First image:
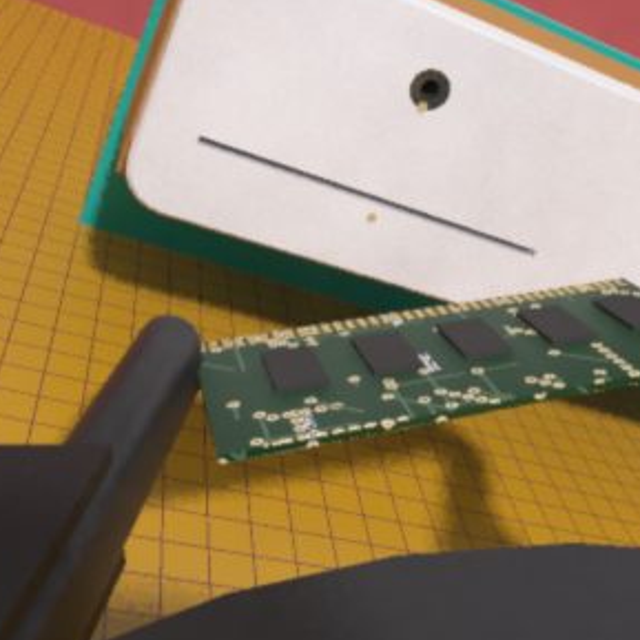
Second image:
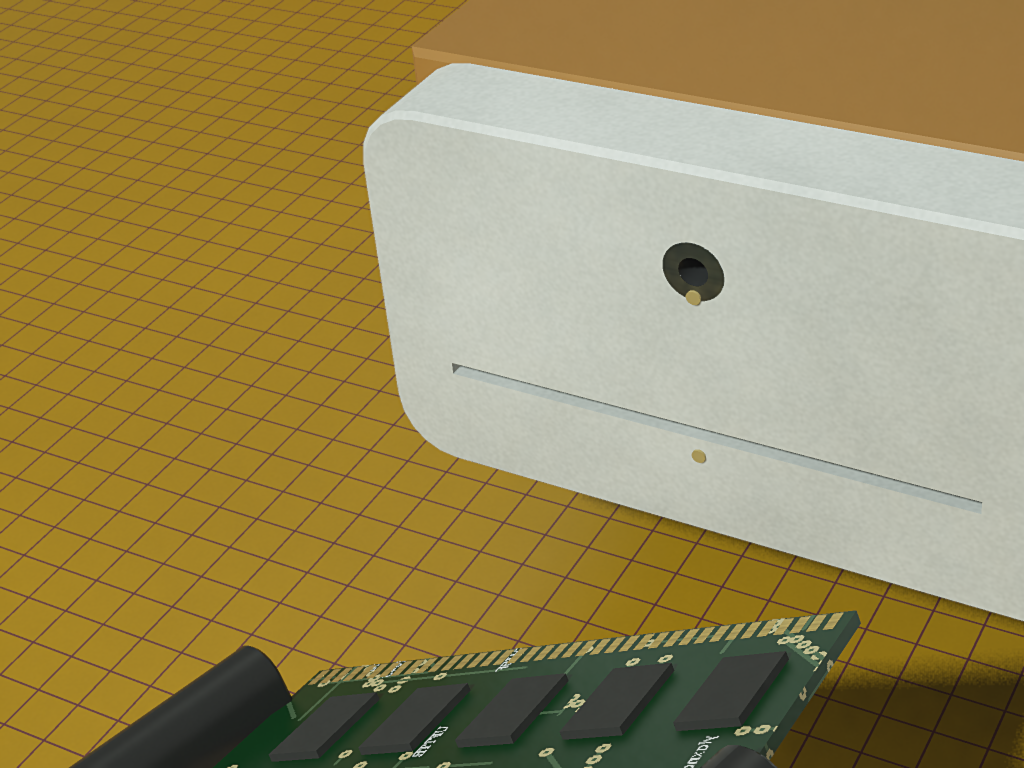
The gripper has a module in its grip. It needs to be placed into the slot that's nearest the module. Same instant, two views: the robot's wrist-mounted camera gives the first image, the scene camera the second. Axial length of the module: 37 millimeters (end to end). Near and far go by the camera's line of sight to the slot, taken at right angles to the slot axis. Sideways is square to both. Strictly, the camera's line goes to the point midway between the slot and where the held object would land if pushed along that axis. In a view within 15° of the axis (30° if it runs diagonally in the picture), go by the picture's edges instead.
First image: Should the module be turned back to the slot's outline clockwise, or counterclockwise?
clockwise
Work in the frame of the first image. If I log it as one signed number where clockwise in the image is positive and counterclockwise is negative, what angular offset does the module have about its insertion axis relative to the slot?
-24°
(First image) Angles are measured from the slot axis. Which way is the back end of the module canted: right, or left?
It's canted right.
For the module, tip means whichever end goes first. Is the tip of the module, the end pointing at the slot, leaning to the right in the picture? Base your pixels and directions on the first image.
No
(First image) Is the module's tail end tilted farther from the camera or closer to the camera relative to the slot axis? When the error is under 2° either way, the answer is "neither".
closer
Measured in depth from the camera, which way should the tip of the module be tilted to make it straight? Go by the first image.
Toward the camera
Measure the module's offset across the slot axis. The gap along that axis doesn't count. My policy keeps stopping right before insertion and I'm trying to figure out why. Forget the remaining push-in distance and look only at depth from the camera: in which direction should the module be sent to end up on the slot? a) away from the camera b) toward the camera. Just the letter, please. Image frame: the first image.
b
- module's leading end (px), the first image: (423, 312)
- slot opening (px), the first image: (378, 201)
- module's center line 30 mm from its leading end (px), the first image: (490, 383)
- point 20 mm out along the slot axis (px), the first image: (397, 242)
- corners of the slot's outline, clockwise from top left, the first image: (206, 137), (531, 249), (527, 256), (203, 146)
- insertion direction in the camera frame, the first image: [-0.22, -0.42, 0.88]
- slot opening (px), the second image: (698, 433)
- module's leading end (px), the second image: (564, 648)
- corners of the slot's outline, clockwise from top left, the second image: (459, 364), (971, 499), (970, 511), (461, 375)
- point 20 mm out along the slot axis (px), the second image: (632, 522)
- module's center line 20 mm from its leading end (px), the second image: (482, 737)
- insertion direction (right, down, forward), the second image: [0.49, -0.55, 0.68]
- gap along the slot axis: 0.0413 m
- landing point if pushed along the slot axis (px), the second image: (708, 451)
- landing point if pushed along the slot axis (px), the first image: (380, 214)
